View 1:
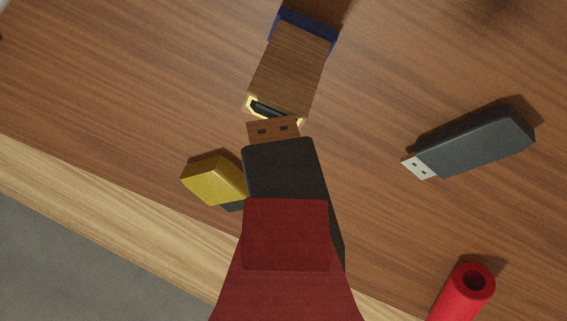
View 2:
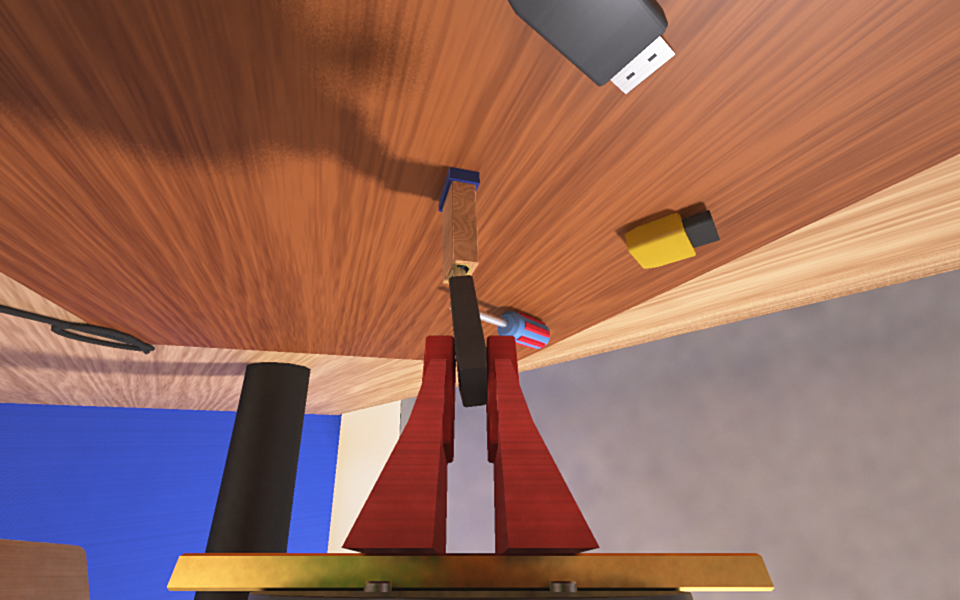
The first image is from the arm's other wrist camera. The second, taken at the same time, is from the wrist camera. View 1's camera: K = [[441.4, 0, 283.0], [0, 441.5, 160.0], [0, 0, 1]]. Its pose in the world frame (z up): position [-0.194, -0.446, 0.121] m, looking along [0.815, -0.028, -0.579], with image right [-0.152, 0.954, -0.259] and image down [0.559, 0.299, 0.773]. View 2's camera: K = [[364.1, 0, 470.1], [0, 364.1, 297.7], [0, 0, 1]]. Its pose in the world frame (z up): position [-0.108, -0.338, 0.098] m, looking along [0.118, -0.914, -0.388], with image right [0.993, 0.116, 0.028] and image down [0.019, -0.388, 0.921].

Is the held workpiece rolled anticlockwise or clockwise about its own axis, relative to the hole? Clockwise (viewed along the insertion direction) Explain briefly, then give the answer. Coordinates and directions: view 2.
Across its leading end, its midline runs from (453, 282) to (465, 281)
Matched to the hole, that would run from (453, 281) to (465, 283)
So it's rolled about 16° anticlockwise
=> Anticlockwise

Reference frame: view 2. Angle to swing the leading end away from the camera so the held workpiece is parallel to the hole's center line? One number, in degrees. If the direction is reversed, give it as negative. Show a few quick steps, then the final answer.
If it were straight, the held workpiece would be seen about 65° from end-on
It's seen about 37° from end-on
Its tail end leans 65 - 37 = 28° nearer to the camera, so its leading end points further from the camera
=> -28

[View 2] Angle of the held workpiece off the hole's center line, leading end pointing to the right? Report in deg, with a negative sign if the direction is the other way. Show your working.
Leading end at (459, 282)
30 mm back along its center line: (468, 342)
If it were straight, that would be at (461, 364)
The difference has a component of 6.8 px to the right
At about 3.17 px/mm, that's 6.8 / 3.17 = 2.1 mm
Its tail end leans asin(2.1 / 30) = 4° that way, so its leading end points to the left
=> -4
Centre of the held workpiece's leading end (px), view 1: (269, 122)
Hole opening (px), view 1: (272, 114)
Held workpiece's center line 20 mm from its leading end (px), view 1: (284, 183)
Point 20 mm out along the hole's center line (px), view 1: (252, 168)
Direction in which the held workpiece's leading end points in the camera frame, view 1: [-0.21, -0.84, 0.50]
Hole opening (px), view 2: (459, 274)
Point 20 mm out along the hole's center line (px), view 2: (460, 325)
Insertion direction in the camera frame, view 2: [-0.03, -0.92, 0.39]
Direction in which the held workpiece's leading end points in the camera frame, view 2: [-0.11, -0.63, 0.77]
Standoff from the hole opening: 3.3 mm
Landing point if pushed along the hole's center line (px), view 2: (459, 274)
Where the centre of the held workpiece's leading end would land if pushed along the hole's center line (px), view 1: (272, 114)
